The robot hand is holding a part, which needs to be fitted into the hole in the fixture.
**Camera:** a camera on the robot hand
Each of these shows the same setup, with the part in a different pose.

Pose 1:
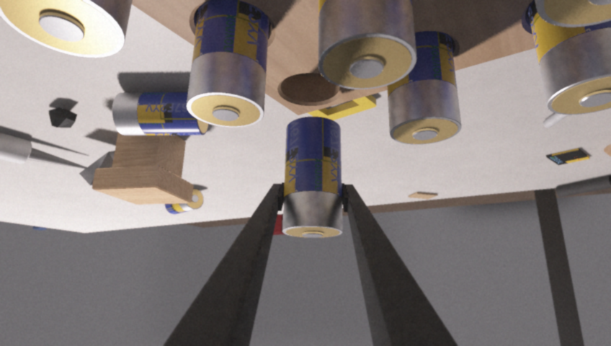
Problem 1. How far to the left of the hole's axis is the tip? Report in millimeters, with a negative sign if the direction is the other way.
-2
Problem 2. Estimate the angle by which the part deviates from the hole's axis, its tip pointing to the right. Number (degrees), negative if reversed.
0
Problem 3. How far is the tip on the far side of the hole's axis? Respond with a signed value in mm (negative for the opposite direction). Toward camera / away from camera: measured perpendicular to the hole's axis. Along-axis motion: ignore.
5
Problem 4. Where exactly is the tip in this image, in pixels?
(313, 128)
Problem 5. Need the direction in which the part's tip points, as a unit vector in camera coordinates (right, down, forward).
[0.01, -0.94, 0.34]

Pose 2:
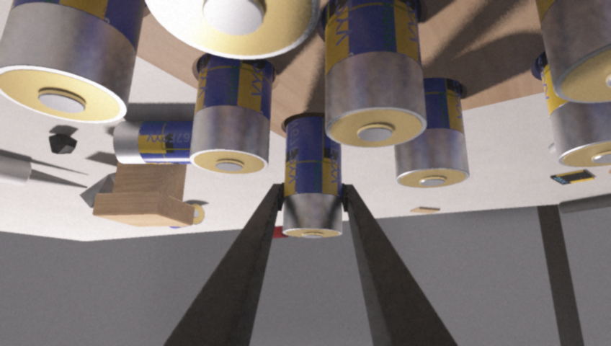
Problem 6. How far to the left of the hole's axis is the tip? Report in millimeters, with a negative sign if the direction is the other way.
0
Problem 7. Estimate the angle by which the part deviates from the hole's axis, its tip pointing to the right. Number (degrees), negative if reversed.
0
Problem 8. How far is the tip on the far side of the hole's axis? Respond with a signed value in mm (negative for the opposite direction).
1
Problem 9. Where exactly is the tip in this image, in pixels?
(313, 128)
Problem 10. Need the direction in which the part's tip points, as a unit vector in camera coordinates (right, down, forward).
[0.02, -0.95, 0.30]

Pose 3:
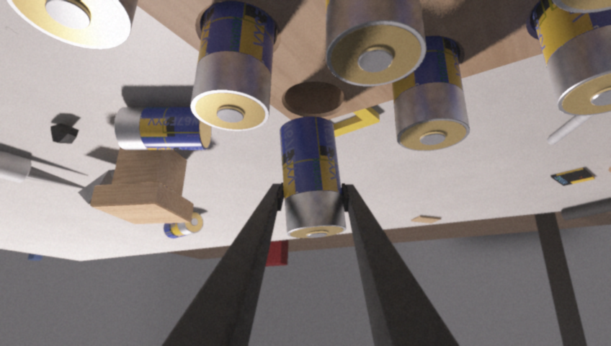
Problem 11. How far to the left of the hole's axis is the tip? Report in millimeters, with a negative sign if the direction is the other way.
3
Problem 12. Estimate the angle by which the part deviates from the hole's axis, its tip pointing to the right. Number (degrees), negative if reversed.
-6
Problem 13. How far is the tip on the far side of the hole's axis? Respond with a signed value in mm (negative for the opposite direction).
5
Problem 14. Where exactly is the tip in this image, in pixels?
(306, 129)
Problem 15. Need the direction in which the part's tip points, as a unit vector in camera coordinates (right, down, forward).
[-0.09, -0.94, 0.34]

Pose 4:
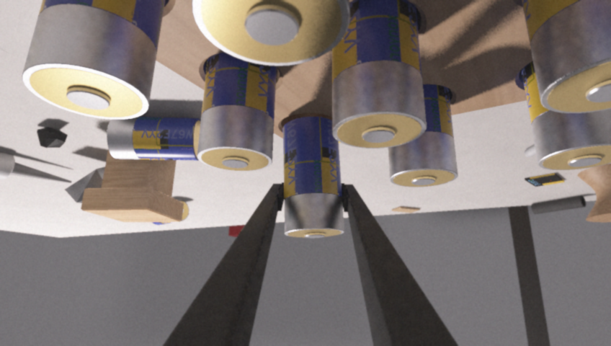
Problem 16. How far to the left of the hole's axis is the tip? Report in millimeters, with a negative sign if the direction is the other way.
0
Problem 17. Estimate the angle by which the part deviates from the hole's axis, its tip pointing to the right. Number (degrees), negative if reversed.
-3
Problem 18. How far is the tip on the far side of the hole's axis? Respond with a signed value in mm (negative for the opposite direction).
-6
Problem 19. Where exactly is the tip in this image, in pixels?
(310, 128)
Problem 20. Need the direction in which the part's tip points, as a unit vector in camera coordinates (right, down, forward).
[-0.03, -0.96, 0.29]
